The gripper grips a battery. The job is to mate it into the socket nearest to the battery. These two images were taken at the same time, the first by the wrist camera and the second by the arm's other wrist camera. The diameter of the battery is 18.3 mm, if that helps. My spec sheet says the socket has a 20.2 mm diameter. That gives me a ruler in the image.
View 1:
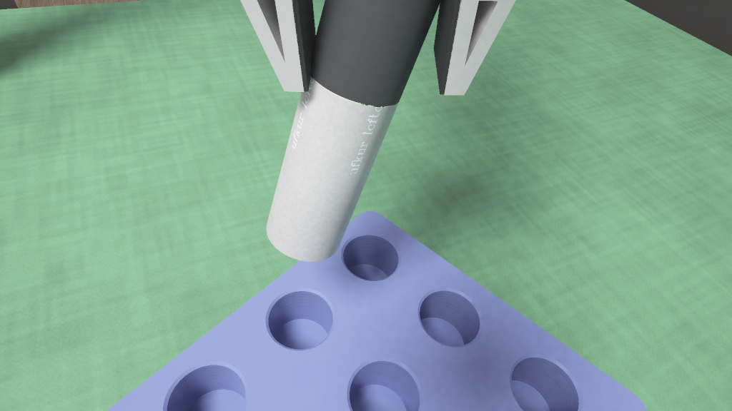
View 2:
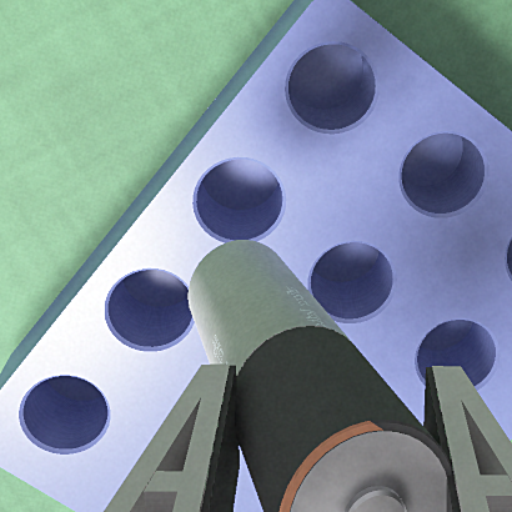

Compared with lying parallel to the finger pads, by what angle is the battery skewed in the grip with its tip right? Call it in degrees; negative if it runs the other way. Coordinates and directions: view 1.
-18
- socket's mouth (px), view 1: (301, 317)
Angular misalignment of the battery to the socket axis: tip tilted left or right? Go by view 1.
left
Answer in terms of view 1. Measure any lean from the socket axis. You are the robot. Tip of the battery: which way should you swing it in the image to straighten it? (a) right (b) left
a
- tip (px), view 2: (239, 289)
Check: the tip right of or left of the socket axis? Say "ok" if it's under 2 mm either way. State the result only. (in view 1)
ok
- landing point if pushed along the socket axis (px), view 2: (242, 201)
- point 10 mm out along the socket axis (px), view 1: (301, 300)
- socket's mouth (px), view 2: (239, 201)
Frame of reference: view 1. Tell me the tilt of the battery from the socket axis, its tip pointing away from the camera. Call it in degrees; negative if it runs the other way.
-7
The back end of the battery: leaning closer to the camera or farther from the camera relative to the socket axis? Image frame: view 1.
farther
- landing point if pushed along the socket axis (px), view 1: (302, 317)
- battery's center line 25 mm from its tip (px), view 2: (272, 346)
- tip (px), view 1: (303, 234)
